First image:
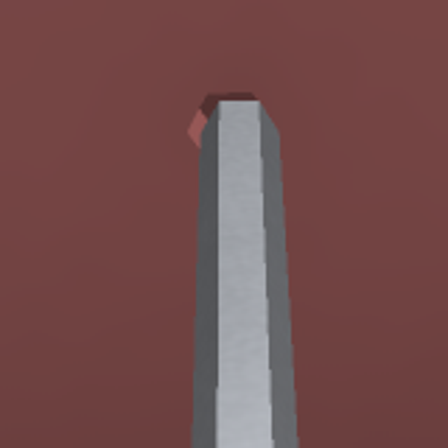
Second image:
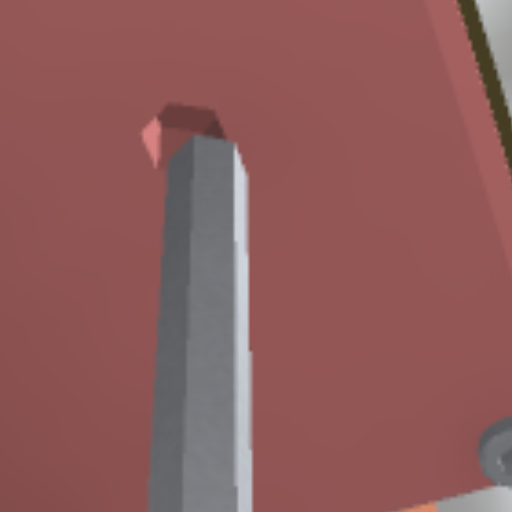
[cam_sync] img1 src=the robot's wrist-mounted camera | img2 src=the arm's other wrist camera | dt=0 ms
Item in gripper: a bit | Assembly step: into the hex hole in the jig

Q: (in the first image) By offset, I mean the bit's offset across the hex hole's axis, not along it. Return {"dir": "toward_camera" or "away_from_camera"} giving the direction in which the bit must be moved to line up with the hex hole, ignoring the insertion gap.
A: {"dir": "away_from_camera"}
